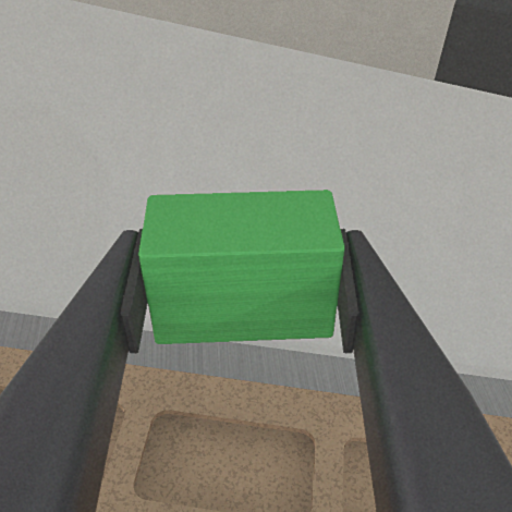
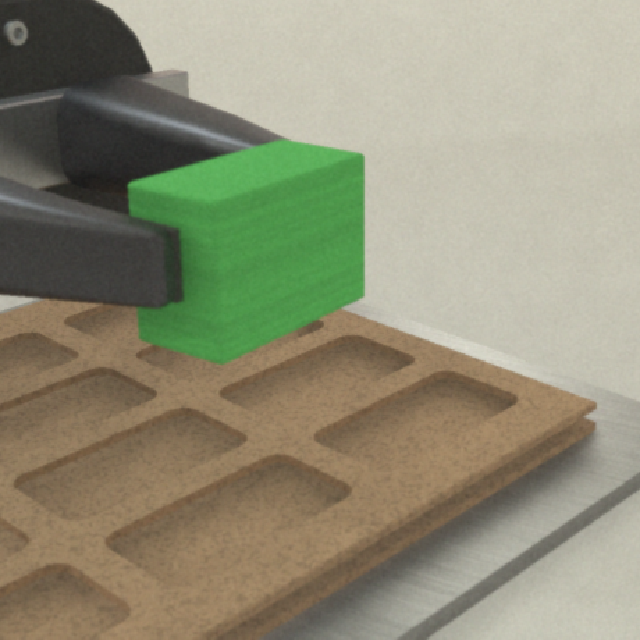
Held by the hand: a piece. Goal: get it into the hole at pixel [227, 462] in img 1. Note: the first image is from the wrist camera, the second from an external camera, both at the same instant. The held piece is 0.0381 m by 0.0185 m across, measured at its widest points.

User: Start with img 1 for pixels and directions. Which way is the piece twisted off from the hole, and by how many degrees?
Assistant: Counterclockwise, 10°

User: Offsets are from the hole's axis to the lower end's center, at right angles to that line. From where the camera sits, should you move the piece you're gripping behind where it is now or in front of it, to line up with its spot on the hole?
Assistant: In front

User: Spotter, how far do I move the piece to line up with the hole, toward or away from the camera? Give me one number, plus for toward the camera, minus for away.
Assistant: +13 mm

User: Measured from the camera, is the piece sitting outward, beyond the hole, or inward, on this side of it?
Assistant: Outward

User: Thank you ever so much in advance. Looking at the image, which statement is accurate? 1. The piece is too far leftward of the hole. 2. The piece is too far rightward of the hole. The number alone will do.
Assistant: 2

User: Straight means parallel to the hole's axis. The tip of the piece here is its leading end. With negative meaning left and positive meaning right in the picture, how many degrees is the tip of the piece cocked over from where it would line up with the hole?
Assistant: 3°

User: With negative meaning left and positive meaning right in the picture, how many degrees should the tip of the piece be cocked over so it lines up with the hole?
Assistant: -3°

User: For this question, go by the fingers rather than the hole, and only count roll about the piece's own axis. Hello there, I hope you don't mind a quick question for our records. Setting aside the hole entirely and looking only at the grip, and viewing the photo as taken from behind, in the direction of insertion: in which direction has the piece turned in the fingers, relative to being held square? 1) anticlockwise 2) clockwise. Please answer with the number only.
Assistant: 1

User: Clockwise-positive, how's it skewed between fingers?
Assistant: -3°

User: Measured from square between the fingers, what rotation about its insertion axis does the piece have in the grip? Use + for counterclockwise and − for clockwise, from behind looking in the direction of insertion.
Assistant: 3°
